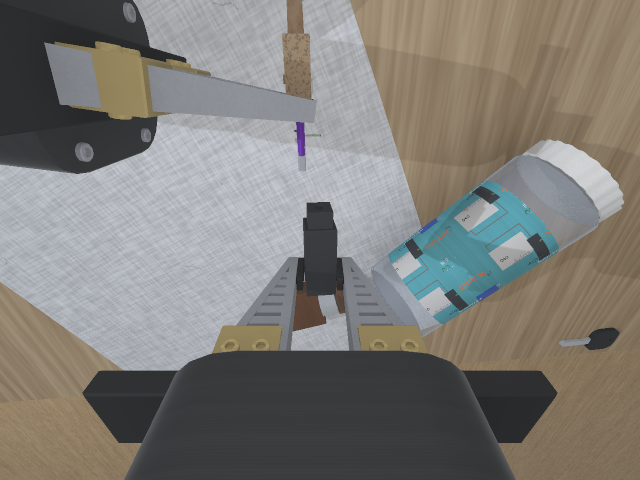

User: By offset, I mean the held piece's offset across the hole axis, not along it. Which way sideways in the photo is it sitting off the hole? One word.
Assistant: left
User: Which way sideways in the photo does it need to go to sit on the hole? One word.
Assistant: right
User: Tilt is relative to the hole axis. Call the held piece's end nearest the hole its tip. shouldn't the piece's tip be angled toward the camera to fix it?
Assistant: yes
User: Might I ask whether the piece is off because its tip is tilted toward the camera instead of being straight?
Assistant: No
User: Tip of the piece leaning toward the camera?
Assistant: No
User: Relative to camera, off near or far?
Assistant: Far
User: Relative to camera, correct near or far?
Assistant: Near
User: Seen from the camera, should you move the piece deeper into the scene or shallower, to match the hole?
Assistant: Shallower
